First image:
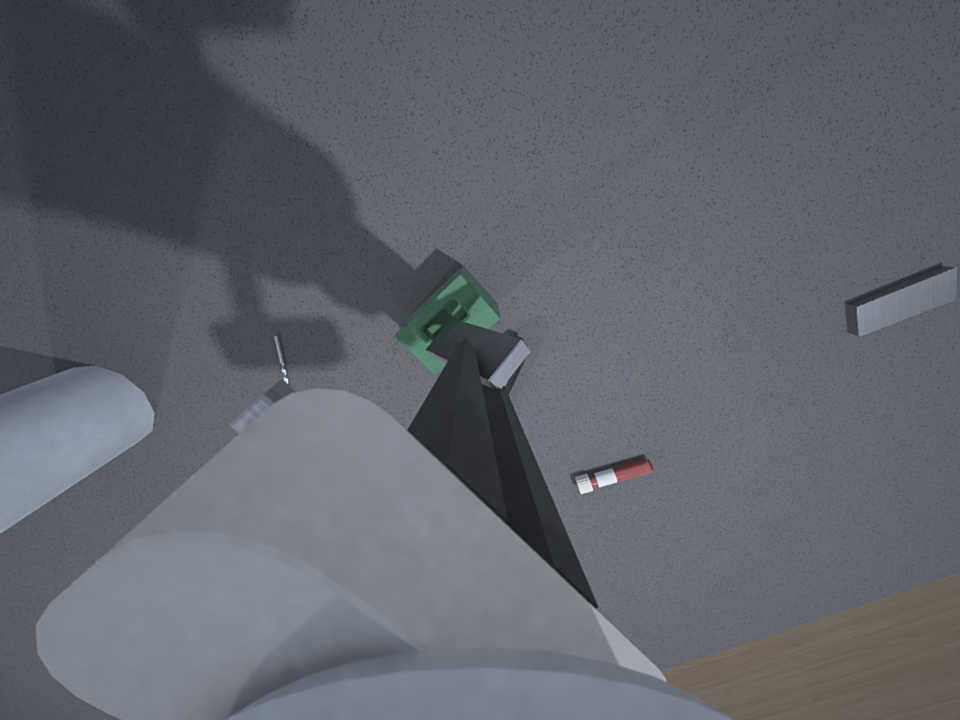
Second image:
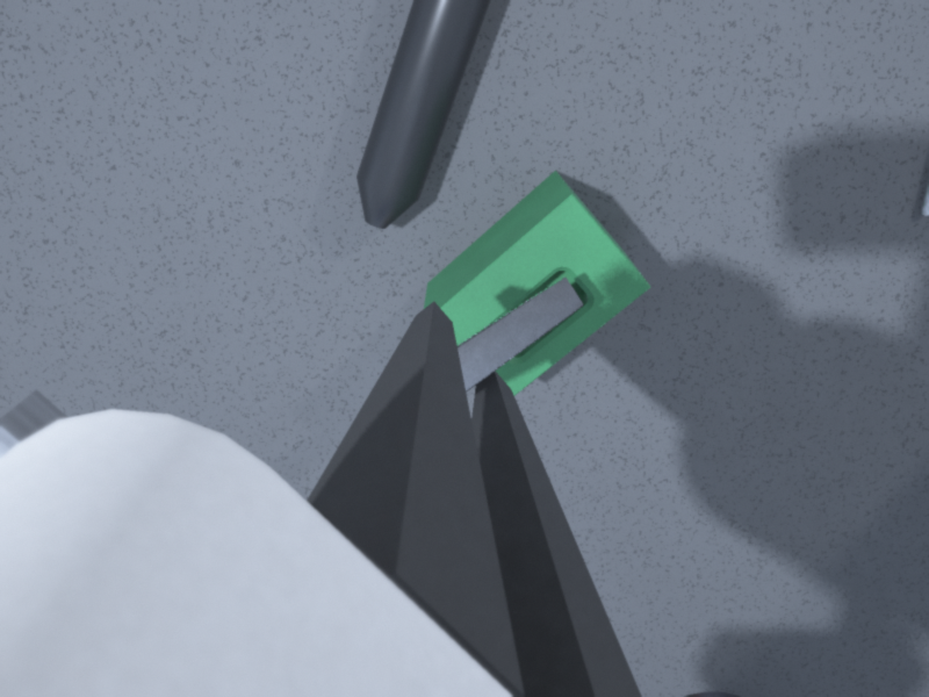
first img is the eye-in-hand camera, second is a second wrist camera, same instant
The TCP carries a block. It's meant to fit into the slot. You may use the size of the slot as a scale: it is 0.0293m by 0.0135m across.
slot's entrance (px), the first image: (444, 322)
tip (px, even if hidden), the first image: (443, 338)
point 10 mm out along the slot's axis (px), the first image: (442, 327)
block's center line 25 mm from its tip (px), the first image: (466, 347)
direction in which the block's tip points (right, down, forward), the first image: [-0.57, -0.25, 0.78]
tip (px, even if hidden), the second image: (543, 309)
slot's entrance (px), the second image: (539, 316)
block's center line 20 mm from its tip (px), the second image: (504, 336)
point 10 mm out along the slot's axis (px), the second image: (542, 328)
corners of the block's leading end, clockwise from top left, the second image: (506, 315), (566, 278), (582, 303), (521, 339)
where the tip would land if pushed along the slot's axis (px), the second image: (539, 296)
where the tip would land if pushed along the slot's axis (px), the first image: (445, 332)
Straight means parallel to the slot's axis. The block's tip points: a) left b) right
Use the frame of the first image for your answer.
a
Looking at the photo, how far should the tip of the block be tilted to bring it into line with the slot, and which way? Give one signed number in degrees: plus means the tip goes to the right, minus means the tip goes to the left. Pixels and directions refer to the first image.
31°
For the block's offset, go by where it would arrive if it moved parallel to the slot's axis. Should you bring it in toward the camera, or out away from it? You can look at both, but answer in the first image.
In toward the camera
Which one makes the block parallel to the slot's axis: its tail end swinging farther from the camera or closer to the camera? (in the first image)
farther
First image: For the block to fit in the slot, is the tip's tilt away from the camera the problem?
Yes
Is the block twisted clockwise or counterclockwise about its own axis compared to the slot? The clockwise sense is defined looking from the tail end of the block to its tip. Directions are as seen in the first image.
clockwise
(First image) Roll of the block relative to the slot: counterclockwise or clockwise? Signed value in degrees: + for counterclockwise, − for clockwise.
-3
